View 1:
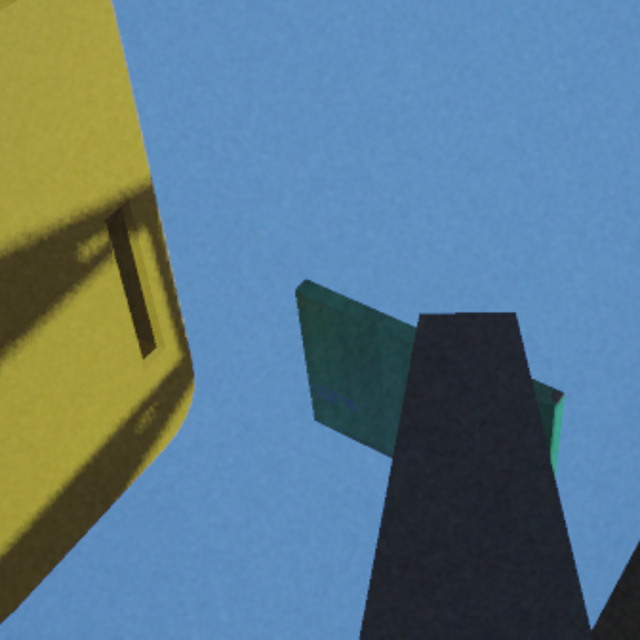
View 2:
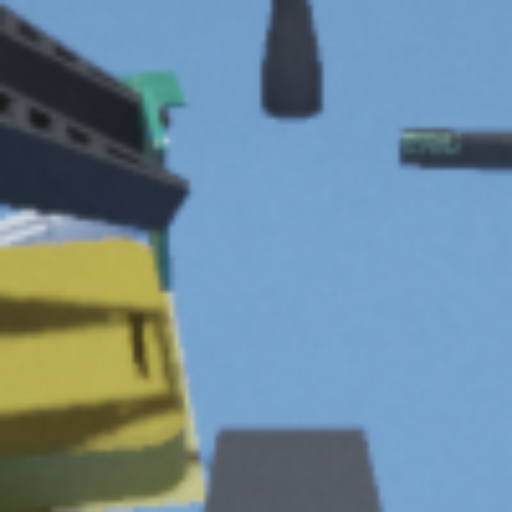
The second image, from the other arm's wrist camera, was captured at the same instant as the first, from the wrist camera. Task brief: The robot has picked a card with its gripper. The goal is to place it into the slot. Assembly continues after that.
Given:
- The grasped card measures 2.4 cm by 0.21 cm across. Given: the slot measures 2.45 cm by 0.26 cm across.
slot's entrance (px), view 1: (137, 289)
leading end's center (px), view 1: (309, 352)
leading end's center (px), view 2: (158, 260)
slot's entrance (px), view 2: (138, 344)
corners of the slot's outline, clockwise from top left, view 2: (127, 312), (140, 311), (150, 379), (136, 380)
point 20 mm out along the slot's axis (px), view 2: (135, 261)
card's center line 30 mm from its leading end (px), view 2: (153, 125)
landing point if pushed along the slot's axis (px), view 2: (161, 352)
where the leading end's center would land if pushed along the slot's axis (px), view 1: (165, 285)
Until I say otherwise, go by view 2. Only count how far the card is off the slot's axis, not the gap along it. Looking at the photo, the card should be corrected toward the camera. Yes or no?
No
